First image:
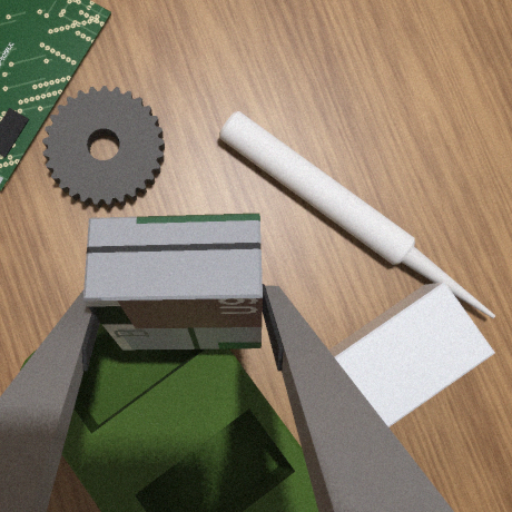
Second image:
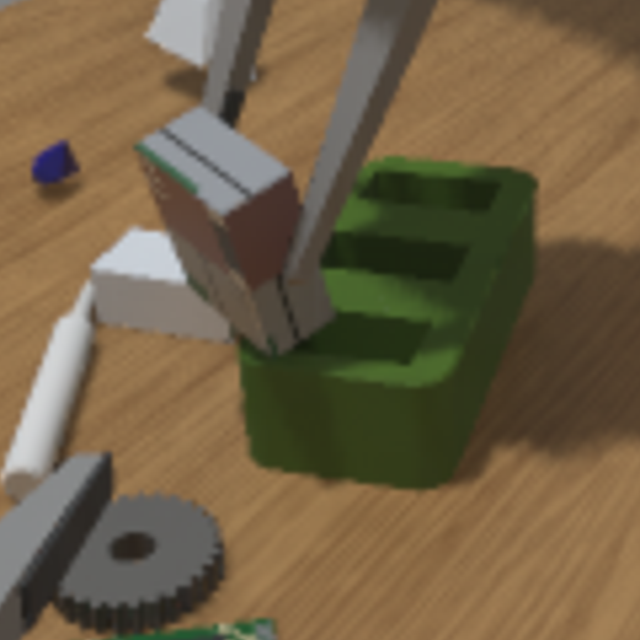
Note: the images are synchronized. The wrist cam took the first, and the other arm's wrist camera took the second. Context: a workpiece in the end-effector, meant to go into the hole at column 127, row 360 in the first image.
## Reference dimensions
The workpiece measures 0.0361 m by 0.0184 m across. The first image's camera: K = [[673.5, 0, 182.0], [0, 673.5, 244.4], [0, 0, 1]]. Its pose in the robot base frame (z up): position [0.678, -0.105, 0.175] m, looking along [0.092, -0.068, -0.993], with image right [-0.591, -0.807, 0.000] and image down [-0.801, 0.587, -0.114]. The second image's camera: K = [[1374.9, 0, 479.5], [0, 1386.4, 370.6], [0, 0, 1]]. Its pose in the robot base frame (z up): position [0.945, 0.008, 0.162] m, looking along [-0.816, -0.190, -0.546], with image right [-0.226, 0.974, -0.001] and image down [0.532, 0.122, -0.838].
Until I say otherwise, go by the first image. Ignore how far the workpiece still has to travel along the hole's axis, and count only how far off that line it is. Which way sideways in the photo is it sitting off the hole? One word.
right

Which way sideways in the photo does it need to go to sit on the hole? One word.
left

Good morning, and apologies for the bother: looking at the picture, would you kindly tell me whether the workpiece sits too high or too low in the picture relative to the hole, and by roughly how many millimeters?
Too high, by 12 mm

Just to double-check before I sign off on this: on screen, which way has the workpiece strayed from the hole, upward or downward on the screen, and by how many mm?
Upward, 12 mm

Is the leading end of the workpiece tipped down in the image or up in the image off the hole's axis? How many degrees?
15° down

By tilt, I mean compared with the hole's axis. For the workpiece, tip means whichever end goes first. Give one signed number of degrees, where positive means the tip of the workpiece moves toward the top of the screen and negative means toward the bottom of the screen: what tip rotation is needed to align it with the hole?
15

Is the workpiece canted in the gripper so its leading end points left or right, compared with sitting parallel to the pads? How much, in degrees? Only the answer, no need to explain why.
6° right

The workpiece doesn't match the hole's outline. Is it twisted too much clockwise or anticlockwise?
clockwise

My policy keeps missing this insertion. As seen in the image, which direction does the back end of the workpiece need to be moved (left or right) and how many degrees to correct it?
Right, 6 degrees

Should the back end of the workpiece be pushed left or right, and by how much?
Right, 6°
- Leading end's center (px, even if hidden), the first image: (191, 315)
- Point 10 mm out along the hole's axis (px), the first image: (123, 362)
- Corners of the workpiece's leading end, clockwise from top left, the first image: (128, 285), (257, 283), (258, 346), (125, 348)
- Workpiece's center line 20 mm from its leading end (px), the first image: (184, 292)
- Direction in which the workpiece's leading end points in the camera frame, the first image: [0.10, 0.37, 0.92]
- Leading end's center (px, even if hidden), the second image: (261, 303)
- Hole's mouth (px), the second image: (345, 333)
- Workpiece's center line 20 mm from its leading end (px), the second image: (239, 241)
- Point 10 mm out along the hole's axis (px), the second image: (343, 297)
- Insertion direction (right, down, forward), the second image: [0.00, 0.84, 0.55]
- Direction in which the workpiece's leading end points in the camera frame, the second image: [0.13, 0.67, 0.73]
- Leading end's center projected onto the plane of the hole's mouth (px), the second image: (263, 322)
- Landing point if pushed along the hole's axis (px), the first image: (191, 315)
